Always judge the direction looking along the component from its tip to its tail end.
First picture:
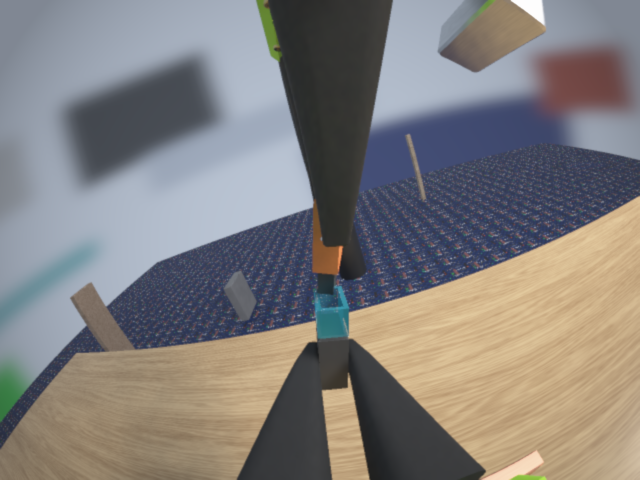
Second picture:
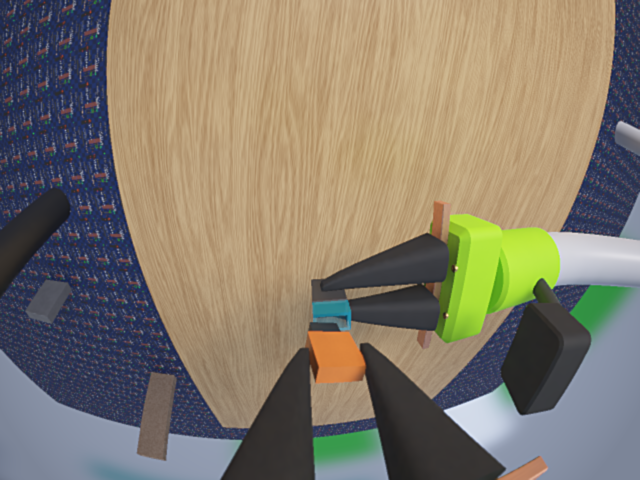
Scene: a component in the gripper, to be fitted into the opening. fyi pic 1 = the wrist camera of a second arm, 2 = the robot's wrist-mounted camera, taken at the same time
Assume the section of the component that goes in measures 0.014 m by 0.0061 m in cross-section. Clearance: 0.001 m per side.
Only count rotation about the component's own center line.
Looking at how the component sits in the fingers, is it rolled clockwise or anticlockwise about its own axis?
anticlockwise
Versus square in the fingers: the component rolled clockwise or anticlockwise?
anticlockwise
